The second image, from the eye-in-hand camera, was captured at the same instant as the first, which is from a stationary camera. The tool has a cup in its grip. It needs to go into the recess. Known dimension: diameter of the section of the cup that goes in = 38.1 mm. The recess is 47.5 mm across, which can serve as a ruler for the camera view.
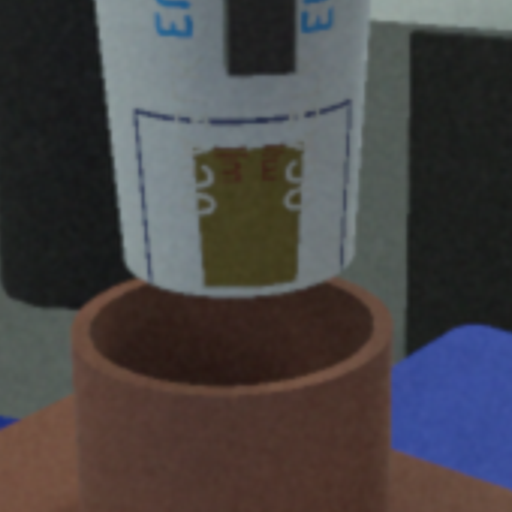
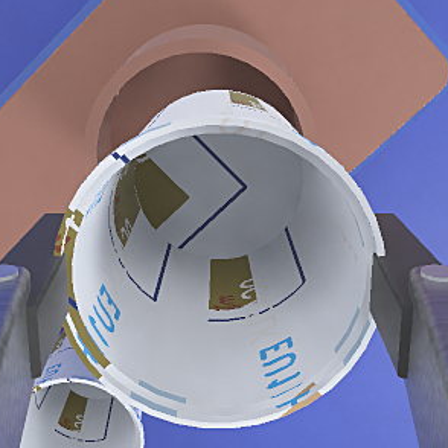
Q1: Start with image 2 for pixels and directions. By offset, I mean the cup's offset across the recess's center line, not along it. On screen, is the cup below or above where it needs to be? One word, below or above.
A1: below
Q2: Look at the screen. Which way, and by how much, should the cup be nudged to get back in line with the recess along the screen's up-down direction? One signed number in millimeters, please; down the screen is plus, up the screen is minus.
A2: -1.9 mm
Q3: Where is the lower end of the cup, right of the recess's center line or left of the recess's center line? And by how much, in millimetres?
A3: 4.1 mm right
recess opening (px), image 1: (232, 323)
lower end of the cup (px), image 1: (240, 252)
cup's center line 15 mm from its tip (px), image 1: (238, 167)
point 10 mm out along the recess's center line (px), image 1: (231, 267)
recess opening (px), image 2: (201, 157)
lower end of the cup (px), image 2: (219, 178)
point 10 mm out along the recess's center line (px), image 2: (200, 168)
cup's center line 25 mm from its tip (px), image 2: (219, 212)
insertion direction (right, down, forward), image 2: [0.00, -0.31, 0.95]
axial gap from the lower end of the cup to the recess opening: 11.0 mm
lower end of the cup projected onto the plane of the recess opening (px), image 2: (219, 165)
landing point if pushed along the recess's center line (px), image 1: (241, 312)
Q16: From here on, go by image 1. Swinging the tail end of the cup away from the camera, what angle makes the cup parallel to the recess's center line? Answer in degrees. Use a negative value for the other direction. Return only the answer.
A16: 0
